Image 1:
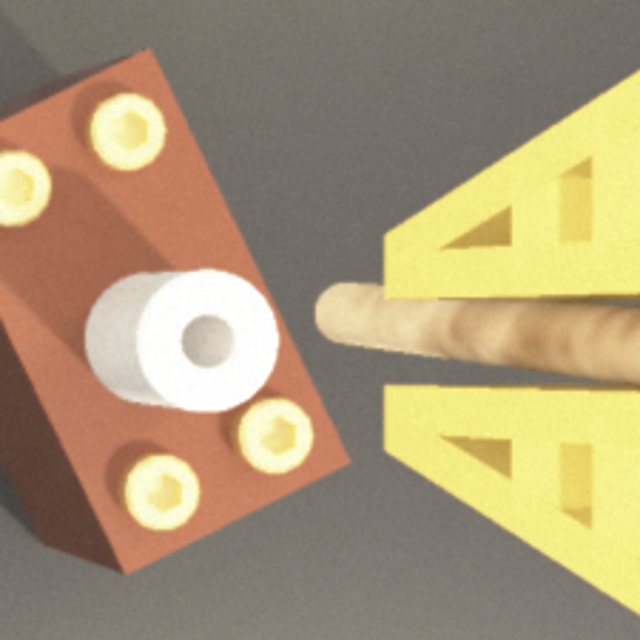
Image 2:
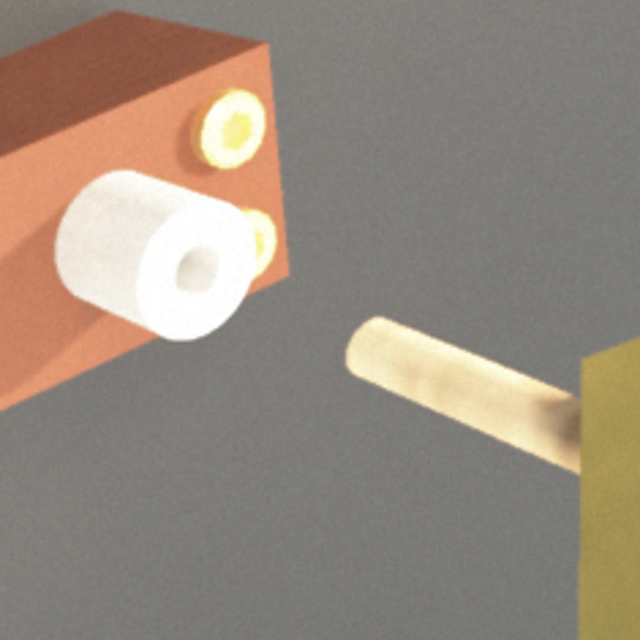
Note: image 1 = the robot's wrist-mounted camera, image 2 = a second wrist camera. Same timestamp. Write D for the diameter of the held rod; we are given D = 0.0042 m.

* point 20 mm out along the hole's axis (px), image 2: (384, 345)
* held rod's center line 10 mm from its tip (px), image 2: (486, 396)

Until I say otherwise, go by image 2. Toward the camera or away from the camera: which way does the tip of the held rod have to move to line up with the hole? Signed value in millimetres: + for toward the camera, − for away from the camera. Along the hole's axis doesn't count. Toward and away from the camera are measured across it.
-2.4

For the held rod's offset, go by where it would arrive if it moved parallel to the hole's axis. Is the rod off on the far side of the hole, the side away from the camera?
No
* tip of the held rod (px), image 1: (345, 312)
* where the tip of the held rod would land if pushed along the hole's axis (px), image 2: (176, 269)
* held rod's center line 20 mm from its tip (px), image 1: (510, 331)
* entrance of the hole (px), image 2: (200, 272)

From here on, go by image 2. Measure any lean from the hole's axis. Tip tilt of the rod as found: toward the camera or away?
As found, the tip is tilted 3° toward the camera.

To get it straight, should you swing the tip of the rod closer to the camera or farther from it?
farther
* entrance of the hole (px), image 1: (209, 341)

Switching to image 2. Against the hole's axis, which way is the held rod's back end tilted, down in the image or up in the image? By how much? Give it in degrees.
1° down
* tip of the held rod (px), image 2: (369, 347)
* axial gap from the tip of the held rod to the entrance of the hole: 21.0 mm
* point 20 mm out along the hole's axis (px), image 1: (336, 347)
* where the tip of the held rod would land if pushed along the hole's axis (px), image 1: (211, 311)
